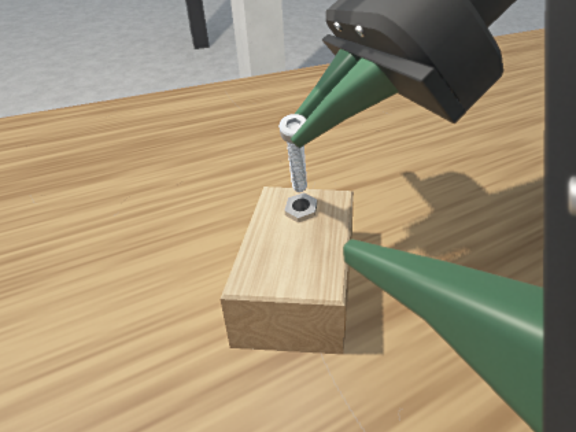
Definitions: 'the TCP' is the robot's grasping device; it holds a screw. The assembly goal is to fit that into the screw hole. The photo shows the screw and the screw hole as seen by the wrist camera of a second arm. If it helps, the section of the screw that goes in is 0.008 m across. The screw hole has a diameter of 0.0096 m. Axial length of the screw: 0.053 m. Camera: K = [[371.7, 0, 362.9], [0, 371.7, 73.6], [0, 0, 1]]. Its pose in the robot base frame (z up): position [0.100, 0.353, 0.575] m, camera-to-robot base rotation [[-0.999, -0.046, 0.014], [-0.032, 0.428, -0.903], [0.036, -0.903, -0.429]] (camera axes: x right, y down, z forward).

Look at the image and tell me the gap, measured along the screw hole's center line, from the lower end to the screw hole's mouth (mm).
8 mm

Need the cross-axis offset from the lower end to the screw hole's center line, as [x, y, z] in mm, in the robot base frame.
[-1.4, 5.4, 0.0]

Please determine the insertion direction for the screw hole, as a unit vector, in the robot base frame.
[0.00, 0.00, -1.00]

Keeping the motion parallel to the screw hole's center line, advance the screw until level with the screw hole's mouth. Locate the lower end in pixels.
[300, 197]

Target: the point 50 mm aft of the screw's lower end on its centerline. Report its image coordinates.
[293, 128]

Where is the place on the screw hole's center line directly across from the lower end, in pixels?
[300, 193]

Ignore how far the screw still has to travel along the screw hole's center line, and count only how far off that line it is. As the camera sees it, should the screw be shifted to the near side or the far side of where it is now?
the near side

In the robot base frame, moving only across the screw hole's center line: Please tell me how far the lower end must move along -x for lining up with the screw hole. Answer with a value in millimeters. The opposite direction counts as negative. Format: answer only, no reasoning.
+1

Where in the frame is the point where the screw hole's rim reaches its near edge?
[301, 211]

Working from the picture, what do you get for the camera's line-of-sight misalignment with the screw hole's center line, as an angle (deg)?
45°

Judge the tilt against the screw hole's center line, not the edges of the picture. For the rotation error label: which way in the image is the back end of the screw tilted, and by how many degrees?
Left, 2°

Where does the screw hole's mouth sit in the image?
[301, 204]

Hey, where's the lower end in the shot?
[299, 186]

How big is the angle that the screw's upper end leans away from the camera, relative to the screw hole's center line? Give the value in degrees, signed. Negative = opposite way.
-18

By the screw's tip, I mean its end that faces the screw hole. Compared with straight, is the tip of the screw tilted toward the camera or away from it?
The tip is tilted 18° away from the camera.

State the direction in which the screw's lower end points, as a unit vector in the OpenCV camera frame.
[-0.06, 0.72, 0.69]

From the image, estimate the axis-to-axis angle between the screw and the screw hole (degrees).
18°
